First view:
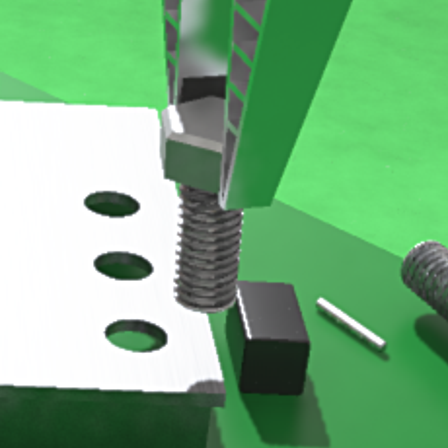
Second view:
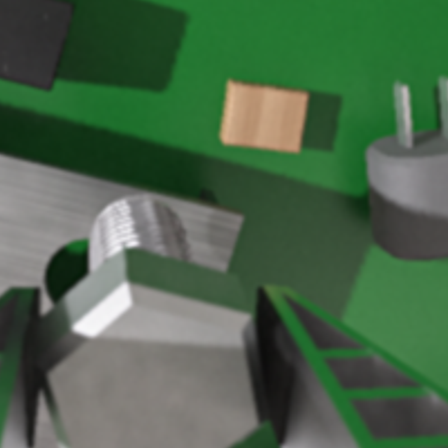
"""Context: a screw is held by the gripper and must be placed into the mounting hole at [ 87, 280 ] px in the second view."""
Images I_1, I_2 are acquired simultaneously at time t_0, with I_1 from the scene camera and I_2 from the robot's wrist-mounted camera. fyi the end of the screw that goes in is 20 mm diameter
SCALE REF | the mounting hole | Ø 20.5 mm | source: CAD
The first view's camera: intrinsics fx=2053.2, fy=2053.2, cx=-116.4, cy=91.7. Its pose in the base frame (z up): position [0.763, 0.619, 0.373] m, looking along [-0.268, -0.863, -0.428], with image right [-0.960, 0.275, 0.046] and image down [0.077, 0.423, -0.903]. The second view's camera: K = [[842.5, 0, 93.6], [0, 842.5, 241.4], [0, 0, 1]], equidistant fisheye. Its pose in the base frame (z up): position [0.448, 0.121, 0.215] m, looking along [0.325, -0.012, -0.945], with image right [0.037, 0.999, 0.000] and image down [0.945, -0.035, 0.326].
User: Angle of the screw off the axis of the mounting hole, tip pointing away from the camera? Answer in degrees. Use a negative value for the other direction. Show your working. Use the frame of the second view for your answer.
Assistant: If it were straight, the screw would be seen about 19° from end-on
It's seen about 22° from end-on
Its tail end leans 22 - 19 = 3° away from the camera, so its tip points towards the camera
Answer: -3
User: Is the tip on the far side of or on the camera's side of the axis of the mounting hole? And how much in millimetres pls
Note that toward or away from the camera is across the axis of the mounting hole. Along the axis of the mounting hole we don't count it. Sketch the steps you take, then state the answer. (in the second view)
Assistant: The second view: tip at (137, 238), mounting hole at (87, 280)
The first view: tip at (204, 298), mounting hole at (136, 335)
Let g be the gap along the axis, d the offset away from the second view's camera, and s the offset to the right in the second view
s ≈ 11.5 mm
In the second view it looks -8.8 mm out along the axis: 0.37 g + 0.93 d - 0.07 s = -8.8
In the first view it looks 14.0 mm out along the axis: 0.85 g - 0.24 d - 0.46 s = 14.0
Solving: g = 18.2 mm, d = -15.8 mm
Answer: camera's side, 15.8 mm
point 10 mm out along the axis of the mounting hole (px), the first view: (139, 308)
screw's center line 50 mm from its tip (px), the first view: (214, 153)
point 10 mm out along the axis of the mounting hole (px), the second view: (87, 296)
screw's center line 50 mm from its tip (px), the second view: (151, 360)
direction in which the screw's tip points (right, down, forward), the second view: [0.01, -0.37, 0.93]
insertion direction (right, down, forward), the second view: [0.00, -0.33, 0.95]
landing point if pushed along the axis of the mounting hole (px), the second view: (133, 212)
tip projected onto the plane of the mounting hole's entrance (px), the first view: (197, 348)
